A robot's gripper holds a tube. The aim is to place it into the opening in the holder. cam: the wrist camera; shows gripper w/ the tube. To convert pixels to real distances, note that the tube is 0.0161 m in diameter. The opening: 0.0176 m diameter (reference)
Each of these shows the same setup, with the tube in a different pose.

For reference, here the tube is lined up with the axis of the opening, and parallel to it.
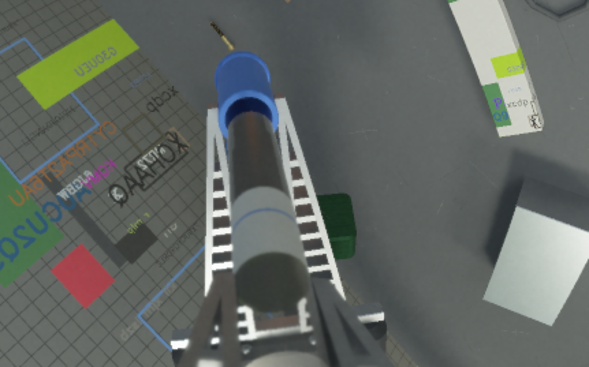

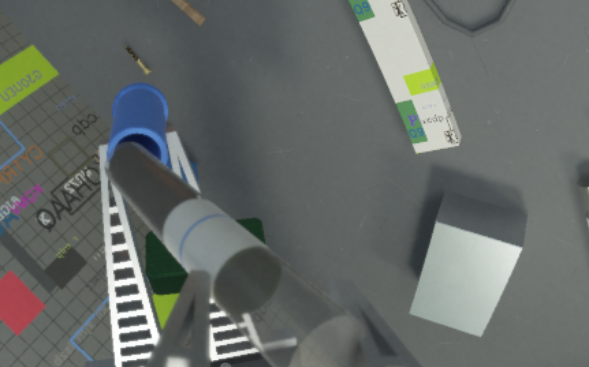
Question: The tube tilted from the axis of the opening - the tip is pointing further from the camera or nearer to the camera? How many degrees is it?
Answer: further, 7.3 deg
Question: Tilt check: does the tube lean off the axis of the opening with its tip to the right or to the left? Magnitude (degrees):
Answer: left, 18.9 deg
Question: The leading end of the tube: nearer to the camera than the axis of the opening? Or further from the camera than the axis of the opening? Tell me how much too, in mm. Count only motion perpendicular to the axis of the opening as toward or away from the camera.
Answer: nearer, 2 mm
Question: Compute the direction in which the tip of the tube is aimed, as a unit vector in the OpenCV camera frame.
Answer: [-0.42, -0.30, 0.86]

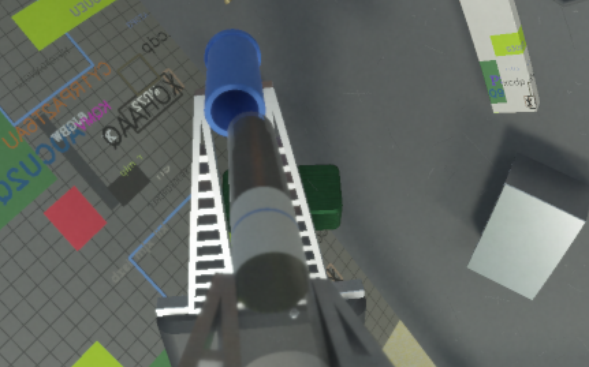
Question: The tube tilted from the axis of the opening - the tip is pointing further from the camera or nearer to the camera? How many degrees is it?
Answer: further, 7.7 deg
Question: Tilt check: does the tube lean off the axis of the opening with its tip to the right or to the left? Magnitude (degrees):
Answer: left, 1.2 deg
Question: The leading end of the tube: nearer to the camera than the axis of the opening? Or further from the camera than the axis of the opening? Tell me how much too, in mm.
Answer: further, 2 mm
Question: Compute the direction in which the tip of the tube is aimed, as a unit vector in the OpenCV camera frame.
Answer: [0.02, -0.44, 0.90]

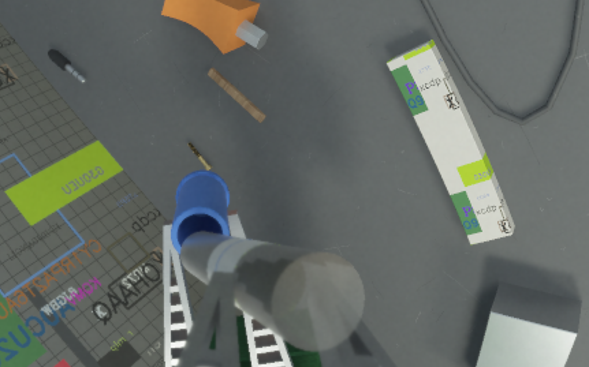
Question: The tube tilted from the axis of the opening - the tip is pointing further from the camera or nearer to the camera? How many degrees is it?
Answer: further, 18.2 deg
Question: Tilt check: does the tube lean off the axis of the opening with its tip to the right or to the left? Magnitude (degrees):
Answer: left, 9.7 deg
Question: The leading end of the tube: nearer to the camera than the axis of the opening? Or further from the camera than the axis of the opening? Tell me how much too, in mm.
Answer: further, 2 mm
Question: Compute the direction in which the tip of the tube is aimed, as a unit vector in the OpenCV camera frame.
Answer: [-0.17, 0.08, 0.98]
